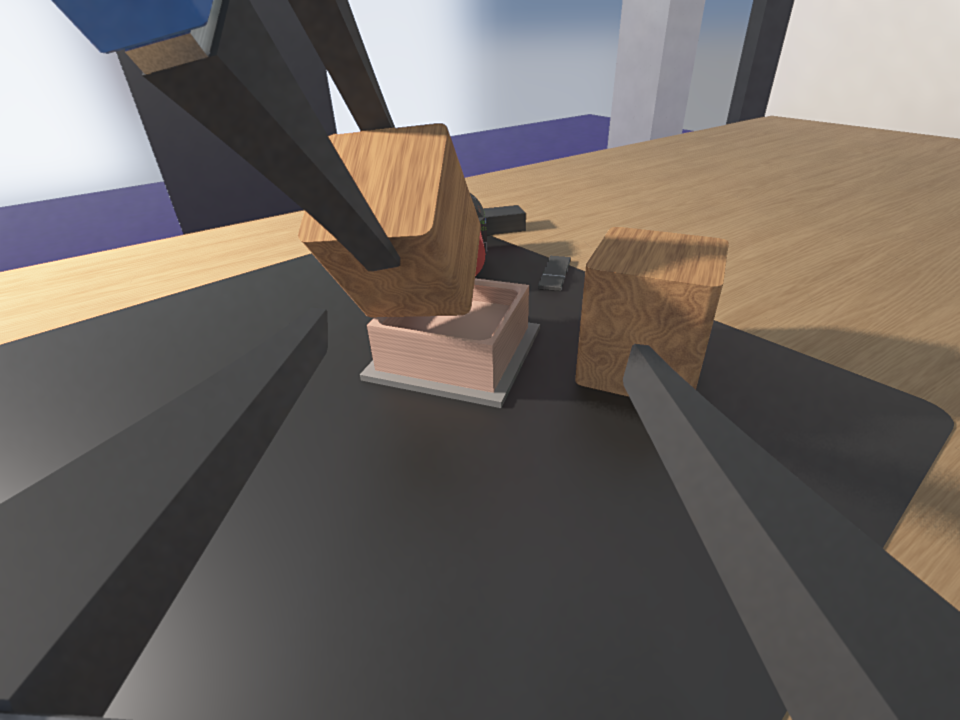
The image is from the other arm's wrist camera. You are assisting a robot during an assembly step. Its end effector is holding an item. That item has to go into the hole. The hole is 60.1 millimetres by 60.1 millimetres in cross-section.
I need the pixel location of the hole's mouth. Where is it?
(452, 303)
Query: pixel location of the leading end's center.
(423, 267)
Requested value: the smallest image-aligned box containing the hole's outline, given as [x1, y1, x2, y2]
[378, 275, 520, 339]
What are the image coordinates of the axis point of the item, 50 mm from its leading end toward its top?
(388, 206)
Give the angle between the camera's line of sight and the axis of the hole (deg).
62°
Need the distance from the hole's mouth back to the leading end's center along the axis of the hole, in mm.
19 mm
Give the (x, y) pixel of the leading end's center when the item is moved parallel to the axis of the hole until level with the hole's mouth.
(426, 300)
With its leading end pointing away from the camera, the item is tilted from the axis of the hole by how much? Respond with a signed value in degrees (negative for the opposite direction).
31
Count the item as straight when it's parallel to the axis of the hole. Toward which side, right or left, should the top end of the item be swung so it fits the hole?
right
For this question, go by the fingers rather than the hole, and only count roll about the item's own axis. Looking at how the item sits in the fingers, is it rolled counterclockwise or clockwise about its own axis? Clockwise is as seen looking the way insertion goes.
clockwise
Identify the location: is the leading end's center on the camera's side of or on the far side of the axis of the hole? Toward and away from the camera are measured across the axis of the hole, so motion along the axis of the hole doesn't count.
far side
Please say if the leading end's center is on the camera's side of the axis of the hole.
no
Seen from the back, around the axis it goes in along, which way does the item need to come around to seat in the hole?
Clockwise
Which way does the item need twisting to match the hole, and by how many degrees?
Clockwise, 10°
